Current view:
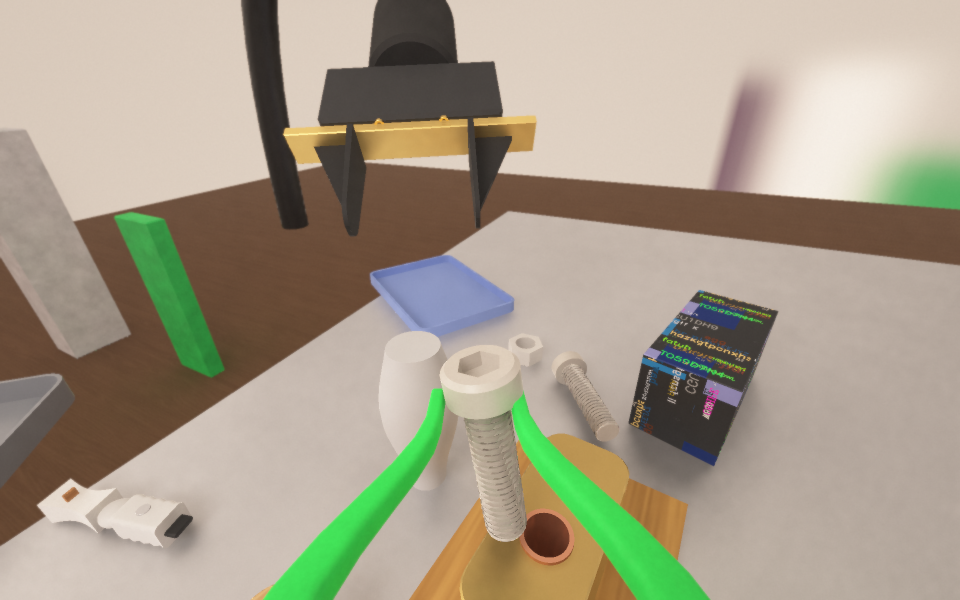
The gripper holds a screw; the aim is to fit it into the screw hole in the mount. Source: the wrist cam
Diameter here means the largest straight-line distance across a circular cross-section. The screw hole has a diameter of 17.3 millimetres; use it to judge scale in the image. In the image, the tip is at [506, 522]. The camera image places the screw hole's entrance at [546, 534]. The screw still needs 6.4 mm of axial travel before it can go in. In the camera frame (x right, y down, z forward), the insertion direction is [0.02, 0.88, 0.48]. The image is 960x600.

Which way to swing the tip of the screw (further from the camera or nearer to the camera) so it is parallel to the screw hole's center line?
Further
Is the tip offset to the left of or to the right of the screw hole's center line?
Left
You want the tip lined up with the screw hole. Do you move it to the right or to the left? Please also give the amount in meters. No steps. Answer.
0.0153 m right
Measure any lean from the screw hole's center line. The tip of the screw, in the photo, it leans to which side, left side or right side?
right
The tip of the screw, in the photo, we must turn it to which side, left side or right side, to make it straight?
left
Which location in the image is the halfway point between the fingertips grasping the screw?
[477, 393]
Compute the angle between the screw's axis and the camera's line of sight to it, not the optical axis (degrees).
36.8
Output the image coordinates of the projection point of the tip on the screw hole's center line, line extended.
[547, 523]
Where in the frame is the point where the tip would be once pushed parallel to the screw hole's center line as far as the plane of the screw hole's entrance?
[505, 533]
